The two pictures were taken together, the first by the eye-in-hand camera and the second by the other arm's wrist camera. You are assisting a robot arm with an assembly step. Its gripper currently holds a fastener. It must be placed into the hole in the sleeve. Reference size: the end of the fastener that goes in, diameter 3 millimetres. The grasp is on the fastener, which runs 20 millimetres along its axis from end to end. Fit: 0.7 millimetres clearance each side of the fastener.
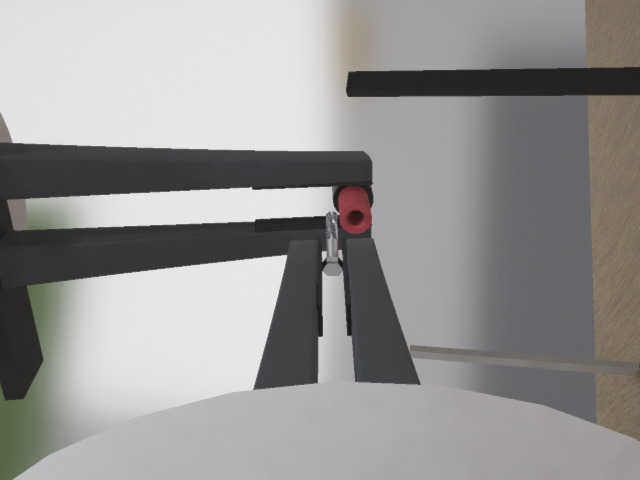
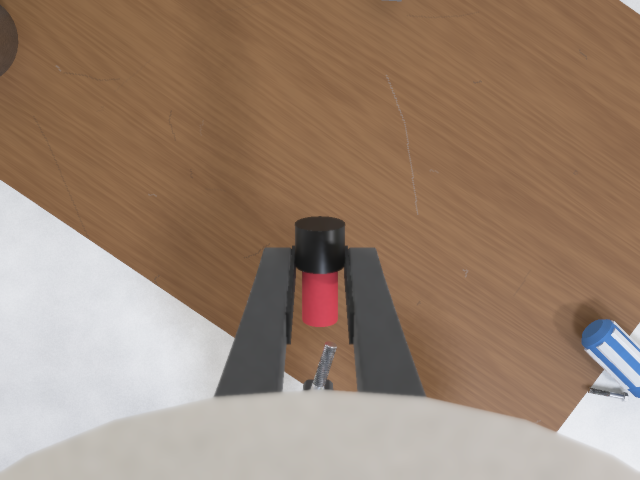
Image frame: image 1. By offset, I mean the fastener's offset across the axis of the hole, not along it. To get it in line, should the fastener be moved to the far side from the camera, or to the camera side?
To the far side from the camera, 3 mm.
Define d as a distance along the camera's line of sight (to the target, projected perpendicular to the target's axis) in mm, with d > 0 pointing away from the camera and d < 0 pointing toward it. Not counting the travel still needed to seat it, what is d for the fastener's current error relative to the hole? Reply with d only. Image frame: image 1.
-3
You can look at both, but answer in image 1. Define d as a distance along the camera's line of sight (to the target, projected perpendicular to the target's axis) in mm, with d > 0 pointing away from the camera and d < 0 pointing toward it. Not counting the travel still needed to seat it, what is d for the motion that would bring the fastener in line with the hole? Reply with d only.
3
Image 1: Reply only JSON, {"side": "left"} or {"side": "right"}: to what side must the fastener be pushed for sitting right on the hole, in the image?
{"side": "right"}
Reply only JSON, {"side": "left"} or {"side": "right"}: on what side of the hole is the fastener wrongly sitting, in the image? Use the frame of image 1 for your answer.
{"side": "left"}
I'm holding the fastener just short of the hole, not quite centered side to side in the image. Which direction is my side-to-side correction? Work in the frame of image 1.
Rightward.
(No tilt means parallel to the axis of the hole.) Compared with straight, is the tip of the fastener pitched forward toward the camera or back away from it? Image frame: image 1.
The tip is pitched forward toward the camera.
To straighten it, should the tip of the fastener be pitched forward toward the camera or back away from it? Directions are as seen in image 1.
The tip should be pitched back away from the camera.
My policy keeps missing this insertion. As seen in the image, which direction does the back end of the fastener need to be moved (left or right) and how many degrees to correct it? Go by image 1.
Right, 2 degrees
